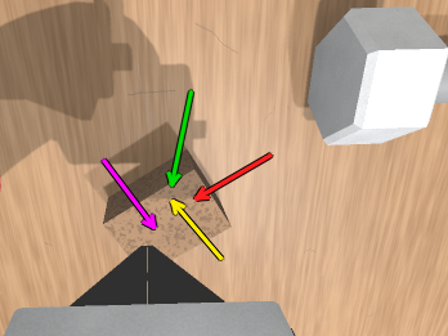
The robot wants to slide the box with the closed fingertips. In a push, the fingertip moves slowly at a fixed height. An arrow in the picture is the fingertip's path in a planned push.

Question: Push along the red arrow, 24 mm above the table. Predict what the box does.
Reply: It slides along with almost no turn.

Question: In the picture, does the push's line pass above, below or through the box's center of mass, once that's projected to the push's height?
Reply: Through it

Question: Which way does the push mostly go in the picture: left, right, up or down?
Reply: left
